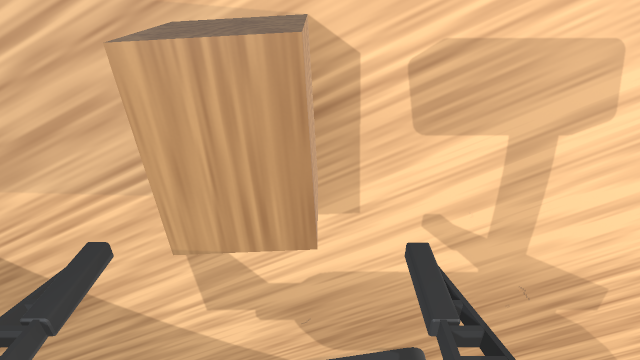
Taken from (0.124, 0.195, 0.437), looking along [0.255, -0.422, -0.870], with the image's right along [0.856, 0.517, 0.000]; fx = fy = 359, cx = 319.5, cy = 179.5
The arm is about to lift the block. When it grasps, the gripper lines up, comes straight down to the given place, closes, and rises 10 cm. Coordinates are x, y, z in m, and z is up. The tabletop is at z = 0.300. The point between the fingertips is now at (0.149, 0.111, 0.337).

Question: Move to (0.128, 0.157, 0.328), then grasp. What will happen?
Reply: It's held firmly, and lifts cleanly.

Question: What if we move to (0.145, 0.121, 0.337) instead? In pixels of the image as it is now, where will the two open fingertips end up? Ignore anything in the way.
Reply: (109, 225) and (414, 226)

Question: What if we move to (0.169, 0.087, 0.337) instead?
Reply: (145, 308) and (407, 308)

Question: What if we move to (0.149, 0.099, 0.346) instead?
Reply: (90, 287) and (389, 287)

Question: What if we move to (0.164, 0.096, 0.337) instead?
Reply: (142, 289) and (413, 290)

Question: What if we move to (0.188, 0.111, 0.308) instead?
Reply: (230, 240) and (459, 240)

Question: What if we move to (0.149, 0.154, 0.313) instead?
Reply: (177, 127) and (464, 128)

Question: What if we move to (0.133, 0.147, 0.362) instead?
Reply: (35, 189) and (463, 190)
